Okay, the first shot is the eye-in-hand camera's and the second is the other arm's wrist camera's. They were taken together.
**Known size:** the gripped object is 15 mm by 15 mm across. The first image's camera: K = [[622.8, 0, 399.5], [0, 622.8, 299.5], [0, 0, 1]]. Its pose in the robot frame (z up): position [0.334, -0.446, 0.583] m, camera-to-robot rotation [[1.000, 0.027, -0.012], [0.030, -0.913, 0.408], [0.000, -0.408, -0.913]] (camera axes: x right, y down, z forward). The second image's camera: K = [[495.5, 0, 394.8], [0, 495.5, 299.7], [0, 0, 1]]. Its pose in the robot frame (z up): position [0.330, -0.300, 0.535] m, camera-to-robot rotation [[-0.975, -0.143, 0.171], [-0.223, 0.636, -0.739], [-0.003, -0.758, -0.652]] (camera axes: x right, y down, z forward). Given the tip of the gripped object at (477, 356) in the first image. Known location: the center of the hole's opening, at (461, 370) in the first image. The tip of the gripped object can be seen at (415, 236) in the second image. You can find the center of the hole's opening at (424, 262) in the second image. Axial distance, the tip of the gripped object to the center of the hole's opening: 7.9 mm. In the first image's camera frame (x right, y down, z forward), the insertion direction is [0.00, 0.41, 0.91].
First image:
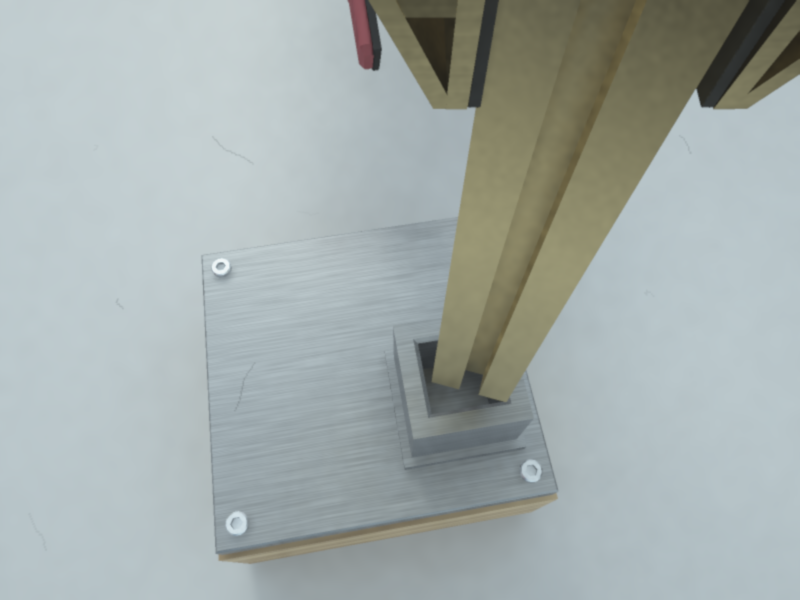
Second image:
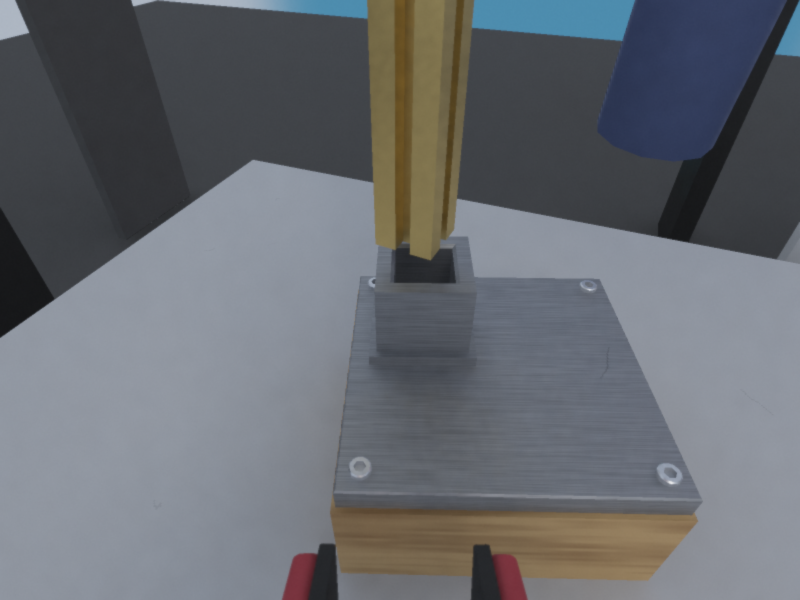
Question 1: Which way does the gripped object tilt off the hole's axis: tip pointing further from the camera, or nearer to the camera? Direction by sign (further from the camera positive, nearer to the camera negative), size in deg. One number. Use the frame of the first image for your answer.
0
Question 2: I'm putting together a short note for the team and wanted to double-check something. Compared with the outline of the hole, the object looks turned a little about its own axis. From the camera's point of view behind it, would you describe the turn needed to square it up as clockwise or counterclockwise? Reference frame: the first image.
Counterclockwise
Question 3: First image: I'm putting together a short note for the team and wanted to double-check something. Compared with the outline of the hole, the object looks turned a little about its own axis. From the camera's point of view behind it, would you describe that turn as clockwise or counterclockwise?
Clockwise
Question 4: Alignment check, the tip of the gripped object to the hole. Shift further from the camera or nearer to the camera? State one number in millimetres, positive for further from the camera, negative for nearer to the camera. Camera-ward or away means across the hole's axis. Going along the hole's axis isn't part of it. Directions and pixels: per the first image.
-1
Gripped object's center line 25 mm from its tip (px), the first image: (494, 307)
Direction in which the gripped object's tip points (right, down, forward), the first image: [0.00, 0.41, 0.91]
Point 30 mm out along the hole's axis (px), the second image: (429, 154)
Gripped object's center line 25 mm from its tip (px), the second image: (418, 141)
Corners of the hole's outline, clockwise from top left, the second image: (395, 245), (452, 245), (456, 281), (393, 280)
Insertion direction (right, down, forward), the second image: [0.00, 0.76, 0.65]
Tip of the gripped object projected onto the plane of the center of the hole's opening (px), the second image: (414, 262)
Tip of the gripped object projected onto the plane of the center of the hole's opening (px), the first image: (473, 369)
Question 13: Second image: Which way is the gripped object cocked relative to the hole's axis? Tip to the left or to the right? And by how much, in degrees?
0 deg
